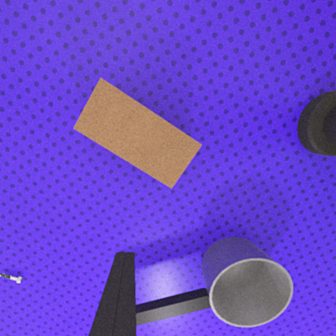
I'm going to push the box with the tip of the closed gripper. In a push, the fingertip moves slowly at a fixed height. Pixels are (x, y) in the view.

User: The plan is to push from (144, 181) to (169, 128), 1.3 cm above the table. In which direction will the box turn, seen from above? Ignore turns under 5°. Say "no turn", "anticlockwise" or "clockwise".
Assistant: anticlockwise

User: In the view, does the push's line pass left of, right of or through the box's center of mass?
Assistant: Right of it

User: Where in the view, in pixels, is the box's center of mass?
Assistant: (139, 135)

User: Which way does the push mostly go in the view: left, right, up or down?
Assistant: up
